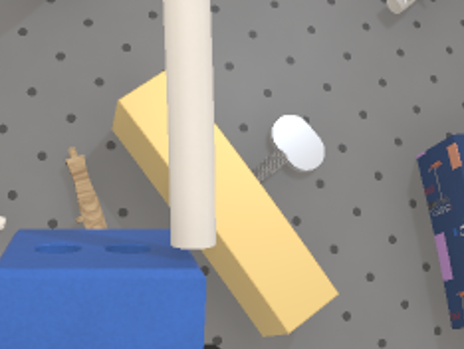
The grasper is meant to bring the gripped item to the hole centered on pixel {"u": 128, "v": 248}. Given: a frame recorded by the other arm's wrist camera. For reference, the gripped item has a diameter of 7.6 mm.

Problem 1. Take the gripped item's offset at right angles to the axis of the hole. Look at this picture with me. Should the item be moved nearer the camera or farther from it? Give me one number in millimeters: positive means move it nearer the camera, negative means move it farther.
-5.7 mm

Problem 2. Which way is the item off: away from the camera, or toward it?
toward

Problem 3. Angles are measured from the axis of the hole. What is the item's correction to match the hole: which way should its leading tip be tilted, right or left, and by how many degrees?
Left, 2 degrees

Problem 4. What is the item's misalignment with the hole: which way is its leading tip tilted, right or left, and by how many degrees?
Right, 2 degrees

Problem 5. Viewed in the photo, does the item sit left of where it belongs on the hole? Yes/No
No

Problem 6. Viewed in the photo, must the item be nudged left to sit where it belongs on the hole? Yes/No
Yes

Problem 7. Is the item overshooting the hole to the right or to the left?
right
